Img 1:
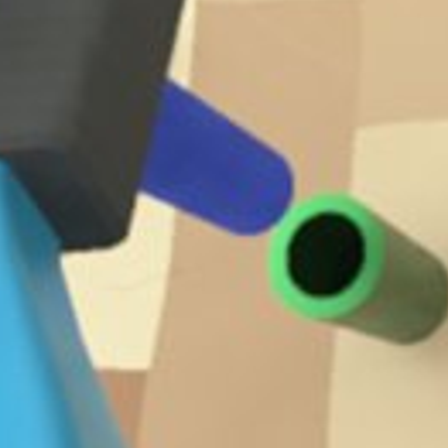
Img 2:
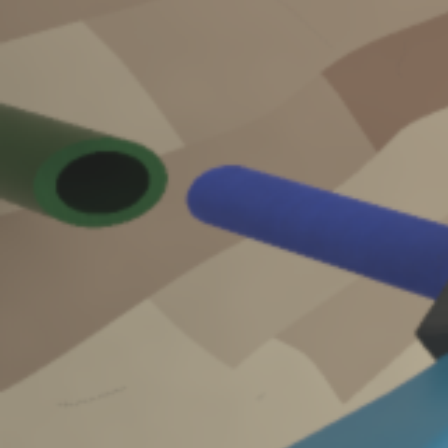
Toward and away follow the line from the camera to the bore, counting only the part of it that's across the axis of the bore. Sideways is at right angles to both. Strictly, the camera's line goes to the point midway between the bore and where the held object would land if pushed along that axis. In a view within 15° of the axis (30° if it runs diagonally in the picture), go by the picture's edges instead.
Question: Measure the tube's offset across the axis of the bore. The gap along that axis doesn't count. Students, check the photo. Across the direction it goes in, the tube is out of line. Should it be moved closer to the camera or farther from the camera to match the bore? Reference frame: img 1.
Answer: Closer

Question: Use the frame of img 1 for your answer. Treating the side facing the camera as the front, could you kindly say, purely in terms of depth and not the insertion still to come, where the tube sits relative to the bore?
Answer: Behind it

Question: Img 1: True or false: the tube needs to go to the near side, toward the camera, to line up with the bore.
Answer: True

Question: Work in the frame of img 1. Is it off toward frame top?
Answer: Yes

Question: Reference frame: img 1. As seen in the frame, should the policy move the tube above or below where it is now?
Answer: Below
